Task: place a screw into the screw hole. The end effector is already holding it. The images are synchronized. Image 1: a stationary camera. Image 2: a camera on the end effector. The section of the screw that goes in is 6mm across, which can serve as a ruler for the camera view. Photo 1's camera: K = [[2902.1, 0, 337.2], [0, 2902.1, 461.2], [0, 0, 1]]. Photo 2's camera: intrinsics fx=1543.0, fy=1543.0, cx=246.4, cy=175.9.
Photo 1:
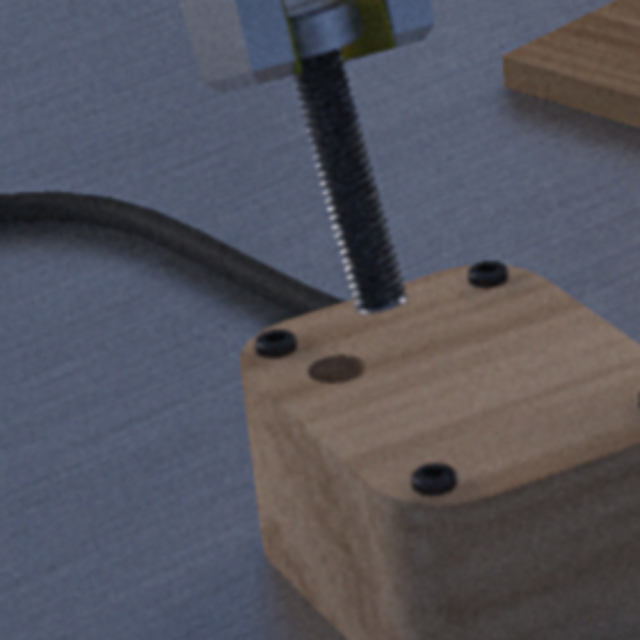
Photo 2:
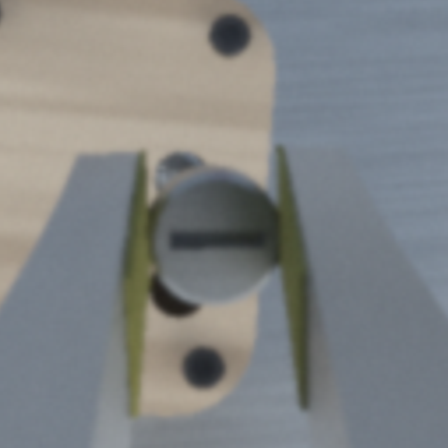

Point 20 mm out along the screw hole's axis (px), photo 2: [188, 280]
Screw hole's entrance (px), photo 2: [178, 288]
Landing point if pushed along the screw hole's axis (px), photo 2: [176, 189]
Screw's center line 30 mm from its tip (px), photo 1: [309, 38]
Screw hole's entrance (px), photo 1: [337, 369]
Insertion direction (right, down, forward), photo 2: [-0.09, 0.11, 0.99]
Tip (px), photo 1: [382, 305]
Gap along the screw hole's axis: 12.3 mm
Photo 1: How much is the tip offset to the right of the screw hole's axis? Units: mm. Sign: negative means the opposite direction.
5.7
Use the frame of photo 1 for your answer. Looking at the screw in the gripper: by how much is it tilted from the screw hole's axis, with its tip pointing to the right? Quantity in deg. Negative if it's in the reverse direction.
9
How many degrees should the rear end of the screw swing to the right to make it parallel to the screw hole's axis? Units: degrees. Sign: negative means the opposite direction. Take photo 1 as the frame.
9
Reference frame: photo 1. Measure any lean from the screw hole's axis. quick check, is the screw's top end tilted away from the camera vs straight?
yes
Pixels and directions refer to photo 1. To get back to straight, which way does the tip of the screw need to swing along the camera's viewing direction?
Away from the camera
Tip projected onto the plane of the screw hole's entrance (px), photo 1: [392, 404]
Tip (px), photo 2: [181, 178]
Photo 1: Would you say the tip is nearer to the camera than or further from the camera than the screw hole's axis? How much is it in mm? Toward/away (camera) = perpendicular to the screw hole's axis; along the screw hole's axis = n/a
Nearer, 9.4 mm
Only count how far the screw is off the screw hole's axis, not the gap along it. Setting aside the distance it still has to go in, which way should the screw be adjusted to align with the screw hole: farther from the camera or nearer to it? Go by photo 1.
Farther
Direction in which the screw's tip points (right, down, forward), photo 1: [0.26, 0.92, 0.31]
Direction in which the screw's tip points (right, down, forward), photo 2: [-0.13, -0.15, 0.98]
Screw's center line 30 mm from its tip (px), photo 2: [212, 232]
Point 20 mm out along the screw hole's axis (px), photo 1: [319, 209]
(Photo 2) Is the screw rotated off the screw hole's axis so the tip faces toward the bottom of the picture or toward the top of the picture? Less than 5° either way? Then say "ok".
Up
